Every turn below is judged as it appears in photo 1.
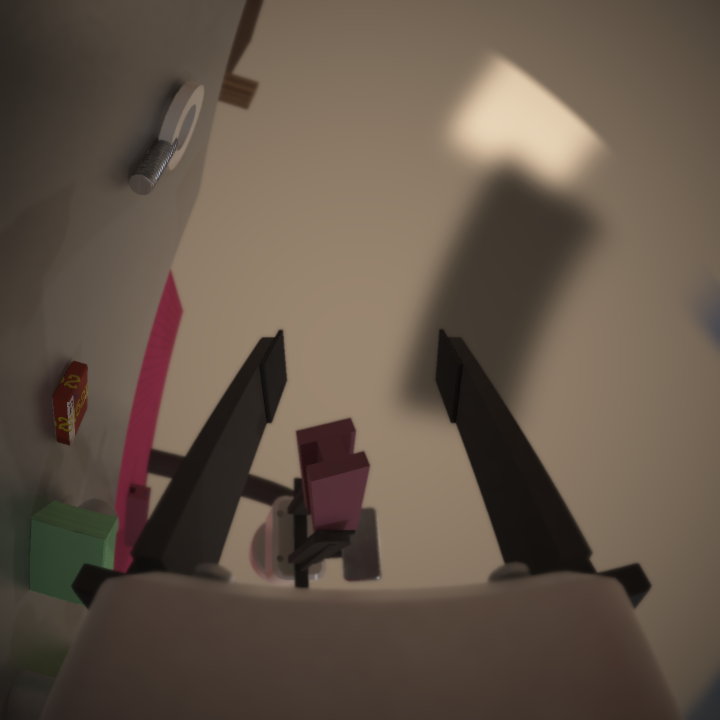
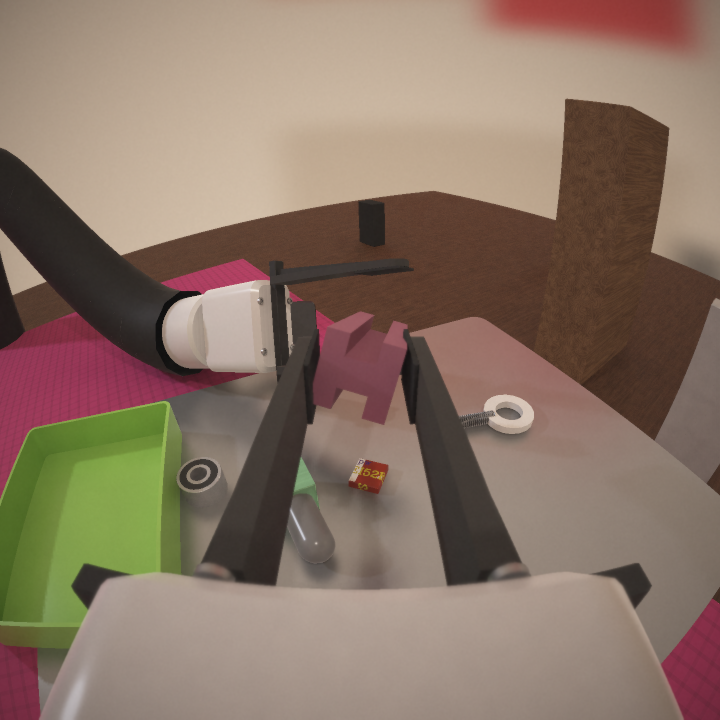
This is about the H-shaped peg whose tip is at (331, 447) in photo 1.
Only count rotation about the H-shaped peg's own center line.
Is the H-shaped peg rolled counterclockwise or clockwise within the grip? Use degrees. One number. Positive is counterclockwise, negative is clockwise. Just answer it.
15
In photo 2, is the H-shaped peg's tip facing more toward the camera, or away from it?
away
